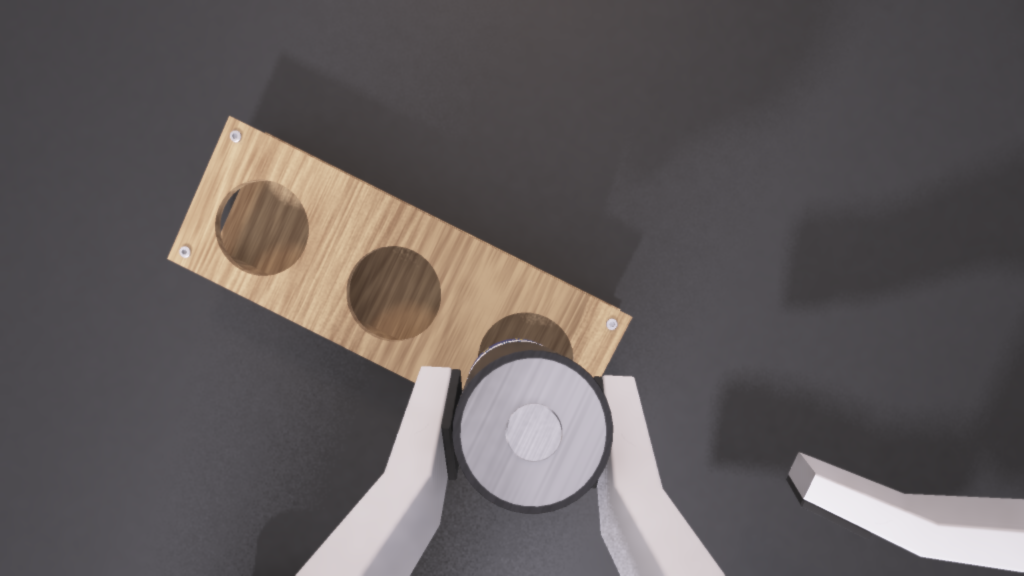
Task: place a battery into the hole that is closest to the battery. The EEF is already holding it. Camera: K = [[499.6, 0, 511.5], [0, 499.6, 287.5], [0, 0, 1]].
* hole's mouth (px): [525, 360]
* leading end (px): [517, 389]
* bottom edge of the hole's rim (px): [525, 407]
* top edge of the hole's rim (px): [525, 312]
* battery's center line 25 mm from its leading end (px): [522, 402]
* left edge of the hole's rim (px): [477, 359]
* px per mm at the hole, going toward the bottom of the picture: 2.7
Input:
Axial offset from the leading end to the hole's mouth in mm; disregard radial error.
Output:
Unclear from nearly end-on: roughly 13 to 32 mm. A side view would help.
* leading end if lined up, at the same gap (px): [524, 373]
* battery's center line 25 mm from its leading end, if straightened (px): [514, 414]
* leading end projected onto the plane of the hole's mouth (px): [518, 374]
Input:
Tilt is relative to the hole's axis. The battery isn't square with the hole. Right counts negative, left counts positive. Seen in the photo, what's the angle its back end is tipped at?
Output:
-5°
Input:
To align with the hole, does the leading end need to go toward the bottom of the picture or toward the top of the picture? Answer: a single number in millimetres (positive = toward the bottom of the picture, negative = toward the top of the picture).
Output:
-5.2
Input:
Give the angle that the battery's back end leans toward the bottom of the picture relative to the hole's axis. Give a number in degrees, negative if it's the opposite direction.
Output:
-8
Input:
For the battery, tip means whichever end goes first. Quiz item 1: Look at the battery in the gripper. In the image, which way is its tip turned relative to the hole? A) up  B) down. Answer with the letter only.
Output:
B
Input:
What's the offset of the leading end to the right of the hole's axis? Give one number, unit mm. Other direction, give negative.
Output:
-2.5
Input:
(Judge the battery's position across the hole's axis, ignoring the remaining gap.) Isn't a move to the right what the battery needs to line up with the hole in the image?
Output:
Yes
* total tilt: 9°
